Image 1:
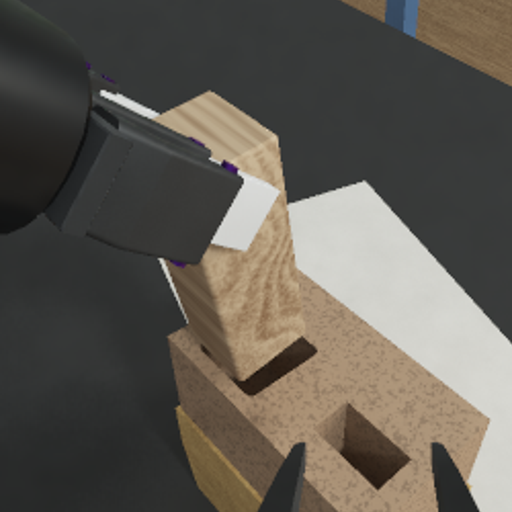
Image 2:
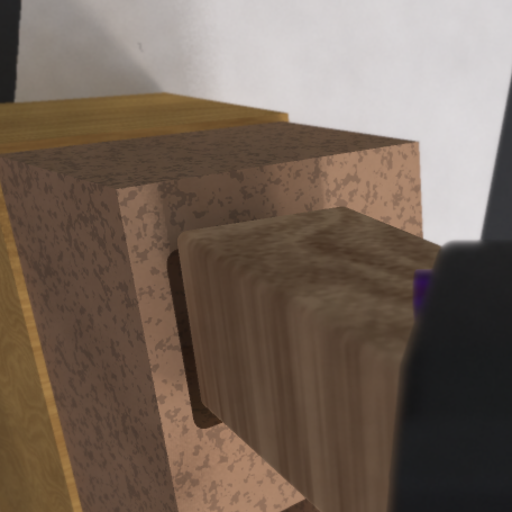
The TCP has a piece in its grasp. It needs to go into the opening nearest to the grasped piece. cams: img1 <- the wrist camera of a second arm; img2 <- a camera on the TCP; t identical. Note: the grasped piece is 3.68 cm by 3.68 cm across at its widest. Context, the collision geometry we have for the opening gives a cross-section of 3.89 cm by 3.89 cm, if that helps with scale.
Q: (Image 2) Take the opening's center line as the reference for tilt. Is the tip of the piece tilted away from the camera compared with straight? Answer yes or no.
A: yes

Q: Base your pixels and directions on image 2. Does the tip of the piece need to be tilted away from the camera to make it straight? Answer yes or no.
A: no

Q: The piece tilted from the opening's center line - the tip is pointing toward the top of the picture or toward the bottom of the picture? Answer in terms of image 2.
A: Up

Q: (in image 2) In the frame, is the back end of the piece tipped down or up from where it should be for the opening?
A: down

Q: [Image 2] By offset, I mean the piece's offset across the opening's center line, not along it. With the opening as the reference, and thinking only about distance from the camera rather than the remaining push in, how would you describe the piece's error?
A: Closer to the camera than the target

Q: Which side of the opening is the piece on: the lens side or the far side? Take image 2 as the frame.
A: the lens side
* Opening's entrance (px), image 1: [258, 348]
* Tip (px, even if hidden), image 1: [249, 332]
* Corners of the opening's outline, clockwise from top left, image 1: [196, 345], [266, 305], [320, 351], [250, 398]
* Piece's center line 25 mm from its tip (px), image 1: [240, 298]
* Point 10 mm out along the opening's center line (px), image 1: [258, 333]
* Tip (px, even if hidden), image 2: [275, 304]
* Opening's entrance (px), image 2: [263, 321]
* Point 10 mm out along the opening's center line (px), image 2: [291, 332]
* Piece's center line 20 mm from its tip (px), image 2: [323, 333]
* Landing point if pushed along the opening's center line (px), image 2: [257, 297]
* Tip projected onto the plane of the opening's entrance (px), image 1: [249, 342]

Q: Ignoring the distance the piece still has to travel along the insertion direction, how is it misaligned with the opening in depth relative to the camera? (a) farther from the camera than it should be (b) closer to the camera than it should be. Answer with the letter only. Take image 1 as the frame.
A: a

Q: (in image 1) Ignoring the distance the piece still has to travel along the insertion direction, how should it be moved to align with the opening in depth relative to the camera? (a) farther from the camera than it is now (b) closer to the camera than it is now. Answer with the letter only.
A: b

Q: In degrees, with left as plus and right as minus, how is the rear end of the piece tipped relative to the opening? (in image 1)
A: +7°
